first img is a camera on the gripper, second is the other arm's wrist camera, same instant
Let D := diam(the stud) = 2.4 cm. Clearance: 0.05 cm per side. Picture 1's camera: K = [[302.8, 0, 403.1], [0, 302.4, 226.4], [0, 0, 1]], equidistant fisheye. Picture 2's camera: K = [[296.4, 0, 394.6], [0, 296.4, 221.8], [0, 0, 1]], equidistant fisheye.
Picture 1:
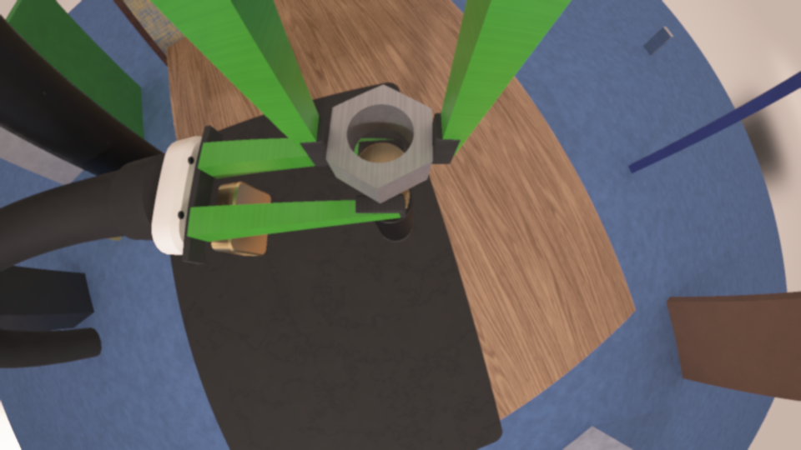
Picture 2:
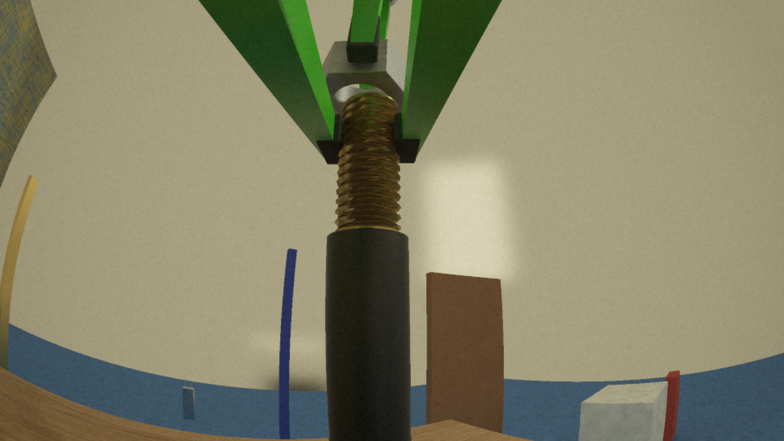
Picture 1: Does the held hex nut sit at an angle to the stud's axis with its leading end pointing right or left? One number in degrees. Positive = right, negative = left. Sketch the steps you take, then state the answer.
Leading end at (382, 154)
20 mm back along its center line: (380, 132)
If it were straight, that would be at (378, 131)
The difference has a component of 2.0 px right
At about 2.7 px/mm, that's 2.0 / 2.7 = 0.7 mm
Its back end leans asin(0.7 / 20) = 2° that way, so its leading end points left
Answer: -2

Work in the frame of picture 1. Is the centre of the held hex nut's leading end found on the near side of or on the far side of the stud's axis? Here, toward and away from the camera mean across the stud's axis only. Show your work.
Picture 1: leading end at (382, 154), stud at (381, 165)
Picture 2: leading end at (361, 103), stud at (370, 107)
Let g be the gap along the axis, d the offset away from picture 1's camera, and s the offset to the right in picture 1
s ≈ 1.6 mm
In picture 1 it looks 4.7 mm out along the axis: 0.4 g + 0.92 d - 0.01 s = 4.7
In picture 2 it looks 1.8 mm out along the axis: 0.8 g + 0.09 d - 0.59 s = 1.8
Solving: g = 3.0 mm, d = 3.8 mm
Answer: Far side
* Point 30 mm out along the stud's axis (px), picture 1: (373, 132)
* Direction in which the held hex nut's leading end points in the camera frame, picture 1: [-0.02, 0.17, 0.98]
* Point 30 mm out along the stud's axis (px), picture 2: (372, 59)
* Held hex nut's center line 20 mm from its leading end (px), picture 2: (364, 71)
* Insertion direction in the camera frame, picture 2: [0.01, 0.97, -0.25]
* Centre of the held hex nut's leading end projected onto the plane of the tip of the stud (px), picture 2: (361, 109)
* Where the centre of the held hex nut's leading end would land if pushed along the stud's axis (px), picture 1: (383, 156)

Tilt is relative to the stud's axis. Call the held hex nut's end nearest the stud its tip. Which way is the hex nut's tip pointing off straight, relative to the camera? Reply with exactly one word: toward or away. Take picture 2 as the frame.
toward
